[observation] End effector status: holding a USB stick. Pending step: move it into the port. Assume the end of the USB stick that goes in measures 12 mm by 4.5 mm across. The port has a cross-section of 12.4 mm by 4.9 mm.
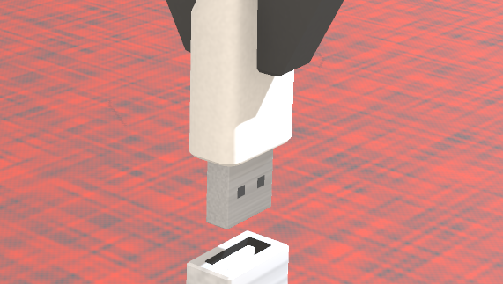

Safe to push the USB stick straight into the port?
Yes. It's lined up and straight, so push it straight in.
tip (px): [239, 214]
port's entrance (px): [238, 253]
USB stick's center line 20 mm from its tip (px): [242, 100]
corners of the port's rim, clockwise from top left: [203, 261], [249, 236], [272, 244], [227, 270]
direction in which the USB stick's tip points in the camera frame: [0.00, 0.94, 0.34]
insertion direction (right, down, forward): [0.00, 0.94, 0.34]
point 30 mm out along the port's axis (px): [243, 81]
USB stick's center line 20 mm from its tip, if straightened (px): [242, 100]
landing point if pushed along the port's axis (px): [238, 253]
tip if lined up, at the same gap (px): [239, 214]
